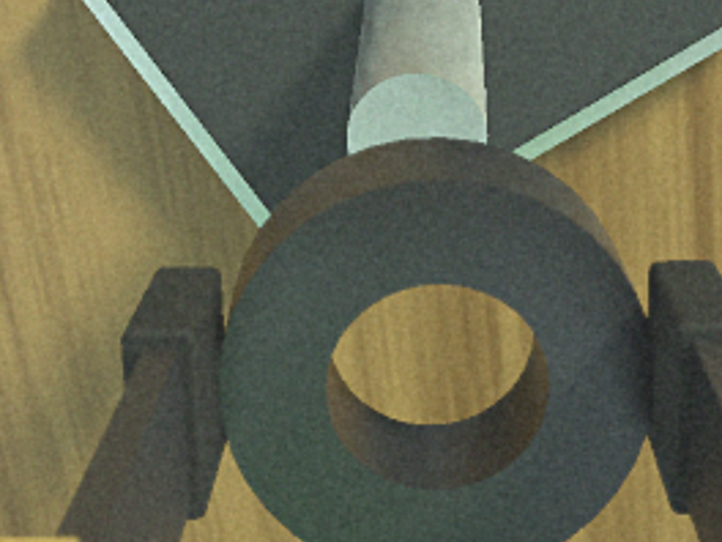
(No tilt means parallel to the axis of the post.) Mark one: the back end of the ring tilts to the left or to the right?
right
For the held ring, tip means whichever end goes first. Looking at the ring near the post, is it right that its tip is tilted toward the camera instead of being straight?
No
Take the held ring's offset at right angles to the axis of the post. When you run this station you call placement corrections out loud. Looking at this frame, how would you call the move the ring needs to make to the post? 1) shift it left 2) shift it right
1
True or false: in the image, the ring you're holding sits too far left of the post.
False
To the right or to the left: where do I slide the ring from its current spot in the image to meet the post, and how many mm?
To the left, 2.6 mm
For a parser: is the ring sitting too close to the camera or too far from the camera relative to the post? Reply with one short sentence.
It is too close to the camera.
